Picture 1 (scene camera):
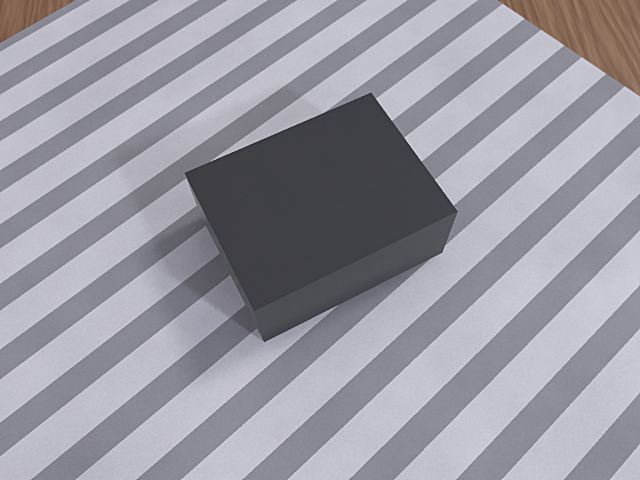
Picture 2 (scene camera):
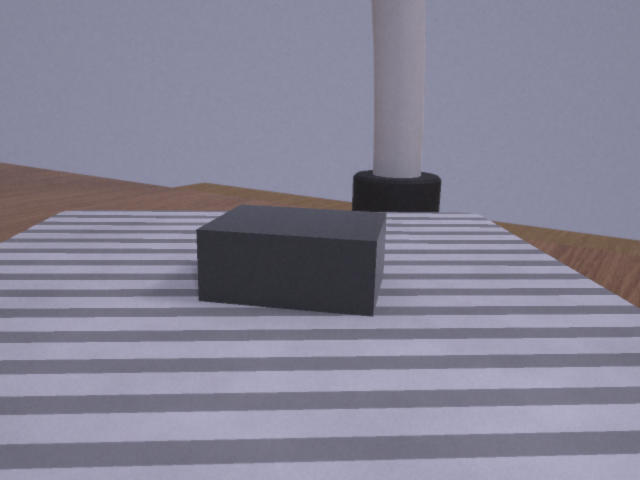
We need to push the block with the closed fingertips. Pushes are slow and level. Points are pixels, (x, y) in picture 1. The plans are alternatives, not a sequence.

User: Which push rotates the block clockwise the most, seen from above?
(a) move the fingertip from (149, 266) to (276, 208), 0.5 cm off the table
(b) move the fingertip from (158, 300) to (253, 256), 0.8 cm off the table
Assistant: (a)

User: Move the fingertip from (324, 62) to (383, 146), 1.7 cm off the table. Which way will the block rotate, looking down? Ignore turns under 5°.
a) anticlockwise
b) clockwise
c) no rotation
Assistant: b

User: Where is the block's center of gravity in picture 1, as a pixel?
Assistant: (318, 214)
